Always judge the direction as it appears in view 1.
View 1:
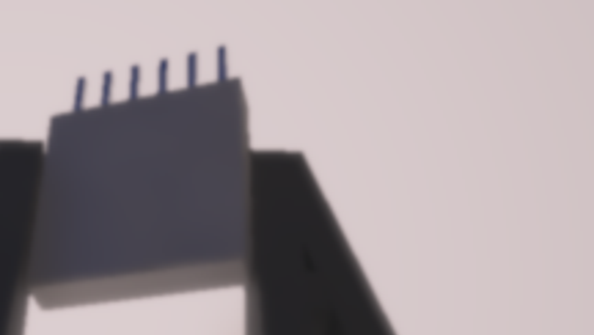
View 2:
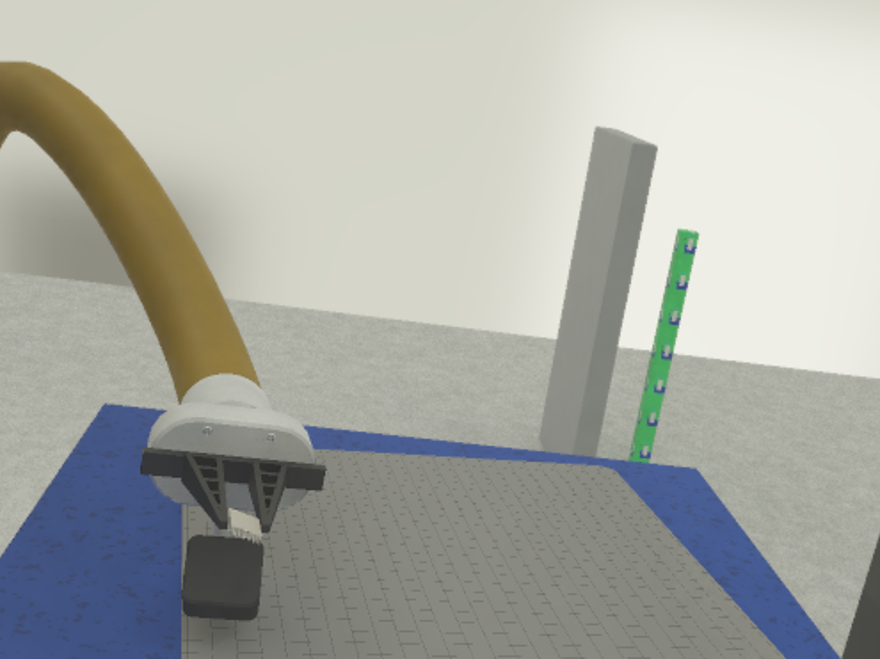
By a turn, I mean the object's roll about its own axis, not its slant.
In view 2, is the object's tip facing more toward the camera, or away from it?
toward

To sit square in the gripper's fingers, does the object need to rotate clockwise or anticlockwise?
clockwise
